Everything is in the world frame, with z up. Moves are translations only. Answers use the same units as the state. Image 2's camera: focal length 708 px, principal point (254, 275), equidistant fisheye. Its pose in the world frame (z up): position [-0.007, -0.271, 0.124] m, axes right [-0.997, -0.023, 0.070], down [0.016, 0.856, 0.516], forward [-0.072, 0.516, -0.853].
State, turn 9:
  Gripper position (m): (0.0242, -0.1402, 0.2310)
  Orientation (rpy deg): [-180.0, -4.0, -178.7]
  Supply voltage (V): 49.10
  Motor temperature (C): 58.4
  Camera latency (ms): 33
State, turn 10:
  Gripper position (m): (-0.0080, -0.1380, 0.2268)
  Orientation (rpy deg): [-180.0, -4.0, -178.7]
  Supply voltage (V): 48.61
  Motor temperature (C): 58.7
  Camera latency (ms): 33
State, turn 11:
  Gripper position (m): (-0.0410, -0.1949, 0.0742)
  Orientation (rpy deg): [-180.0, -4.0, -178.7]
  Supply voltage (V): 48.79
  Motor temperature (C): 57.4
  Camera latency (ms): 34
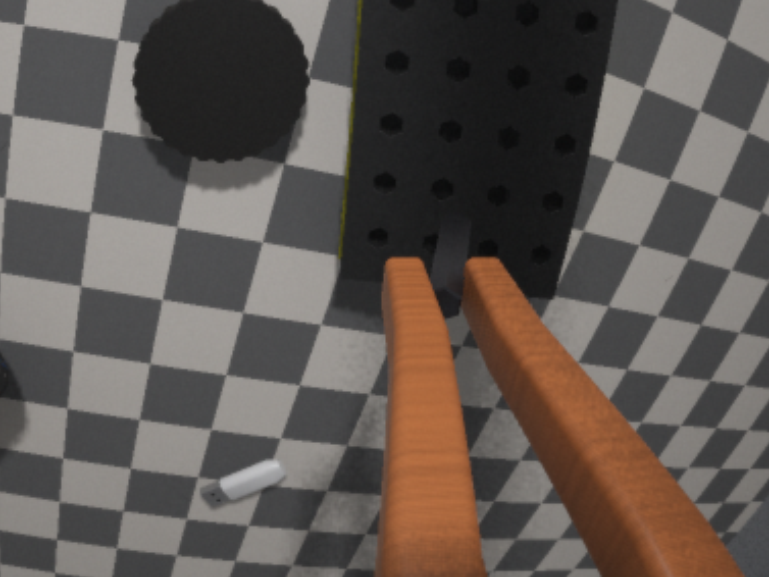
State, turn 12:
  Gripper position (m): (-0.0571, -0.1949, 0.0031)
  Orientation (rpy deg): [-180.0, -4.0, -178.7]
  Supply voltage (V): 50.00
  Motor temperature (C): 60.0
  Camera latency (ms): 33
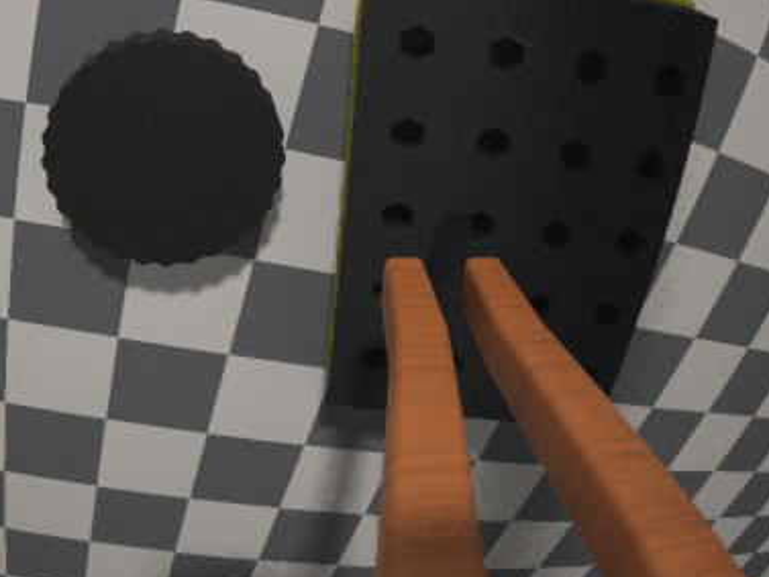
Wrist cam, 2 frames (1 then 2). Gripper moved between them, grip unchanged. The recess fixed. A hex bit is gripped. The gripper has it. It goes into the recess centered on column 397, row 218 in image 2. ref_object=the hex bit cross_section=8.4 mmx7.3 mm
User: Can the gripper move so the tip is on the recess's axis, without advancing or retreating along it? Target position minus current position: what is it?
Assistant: (0.0143, 0.0001, -0.0032)
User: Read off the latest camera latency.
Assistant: 33 ms
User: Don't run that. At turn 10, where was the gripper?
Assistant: (-0.0080, -0.1380, 0.2268)
